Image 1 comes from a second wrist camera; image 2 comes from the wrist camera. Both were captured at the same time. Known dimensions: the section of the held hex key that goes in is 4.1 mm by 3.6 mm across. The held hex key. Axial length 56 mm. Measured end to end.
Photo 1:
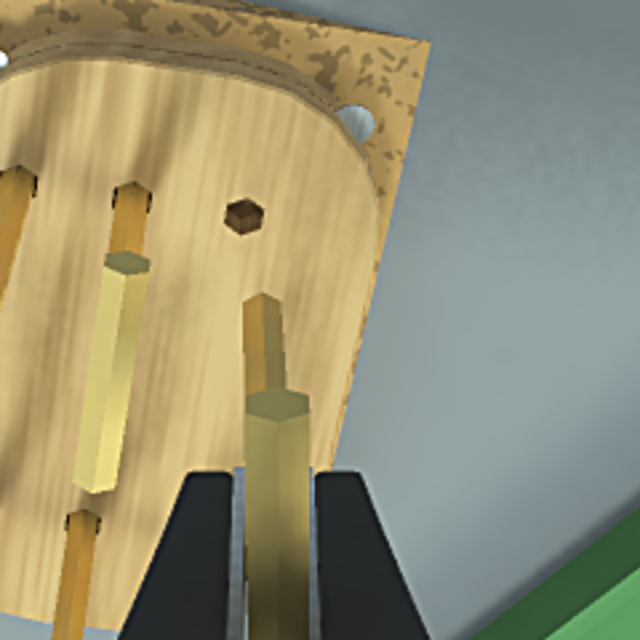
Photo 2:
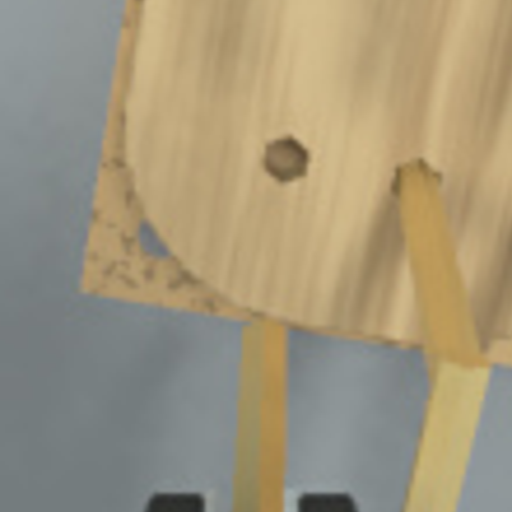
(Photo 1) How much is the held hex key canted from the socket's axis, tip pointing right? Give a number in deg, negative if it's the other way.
0
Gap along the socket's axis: 31.4 mm
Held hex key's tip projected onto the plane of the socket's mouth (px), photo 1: [256, 169]
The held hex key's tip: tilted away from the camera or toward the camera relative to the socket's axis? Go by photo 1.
Away
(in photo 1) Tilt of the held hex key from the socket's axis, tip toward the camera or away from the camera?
Away
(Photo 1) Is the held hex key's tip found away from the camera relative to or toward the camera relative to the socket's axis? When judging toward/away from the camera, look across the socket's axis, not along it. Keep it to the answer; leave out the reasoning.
Toward
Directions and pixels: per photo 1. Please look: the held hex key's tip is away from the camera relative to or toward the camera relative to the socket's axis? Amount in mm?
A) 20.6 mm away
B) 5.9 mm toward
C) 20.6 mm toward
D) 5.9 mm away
B
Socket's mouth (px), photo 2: [286, 160]
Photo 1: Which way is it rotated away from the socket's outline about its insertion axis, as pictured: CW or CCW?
CCW
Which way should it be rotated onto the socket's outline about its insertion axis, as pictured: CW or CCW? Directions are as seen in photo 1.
CW
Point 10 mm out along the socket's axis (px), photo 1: [245, 258]
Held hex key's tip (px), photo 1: [261, 310]
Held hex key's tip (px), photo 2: [264, 337]
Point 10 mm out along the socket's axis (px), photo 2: [285, 190]
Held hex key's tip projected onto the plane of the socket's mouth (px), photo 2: [271, 217]
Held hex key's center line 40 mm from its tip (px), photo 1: [271, 553]
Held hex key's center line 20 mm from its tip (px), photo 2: [260, 469]
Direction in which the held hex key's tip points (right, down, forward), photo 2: [0.02, -0.37, 0.93]
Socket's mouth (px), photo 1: [244, 216]
